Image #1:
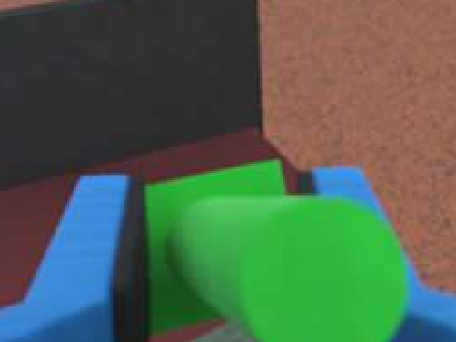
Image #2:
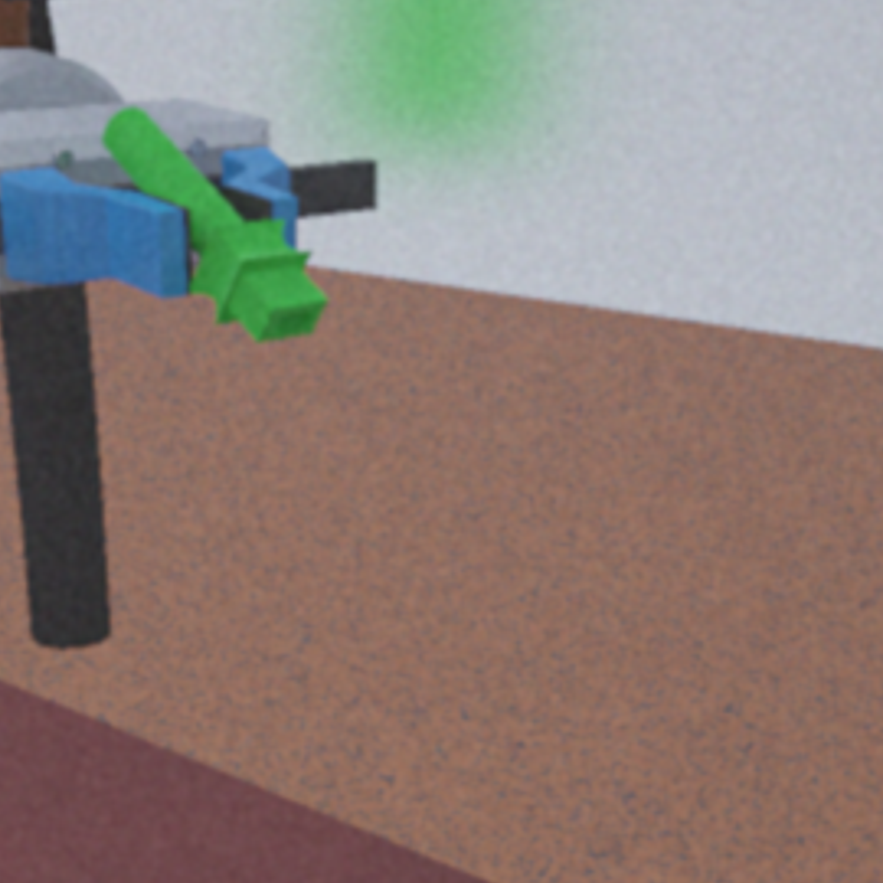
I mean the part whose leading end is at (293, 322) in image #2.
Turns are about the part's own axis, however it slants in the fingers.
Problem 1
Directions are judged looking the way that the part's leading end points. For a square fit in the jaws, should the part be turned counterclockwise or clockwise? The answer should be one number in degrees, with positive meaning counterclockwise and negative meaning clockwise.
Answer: -10
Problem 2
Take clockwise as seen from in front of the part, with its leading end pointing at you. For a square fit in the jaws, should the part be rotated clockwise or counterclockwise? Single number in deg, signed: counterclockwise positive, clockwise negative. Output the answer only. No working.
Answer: 10
